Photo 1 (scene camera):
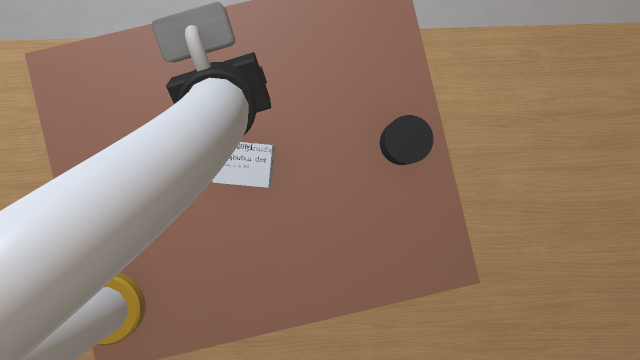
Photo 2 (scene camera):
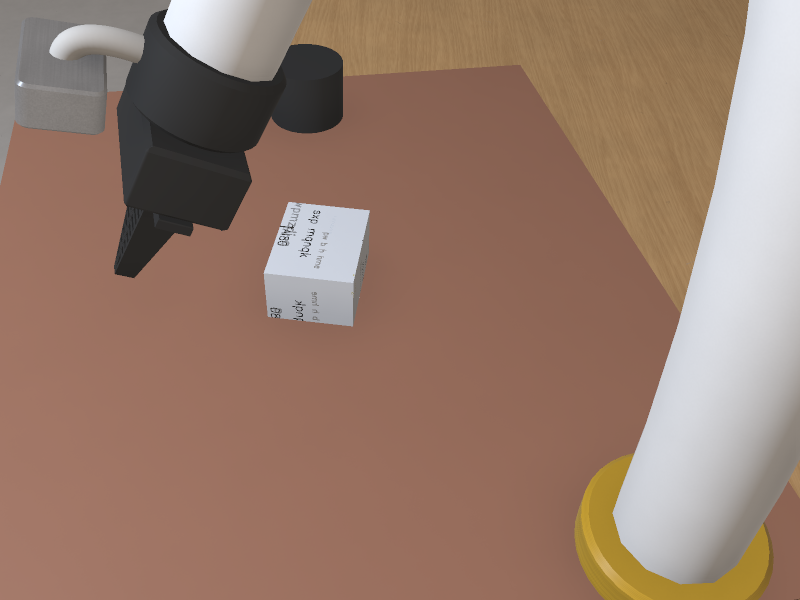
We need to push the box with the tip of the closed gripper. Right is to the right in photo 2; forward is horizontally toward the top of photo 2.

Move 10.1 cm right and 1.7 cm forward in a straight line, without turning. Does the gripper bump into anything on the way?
Yes
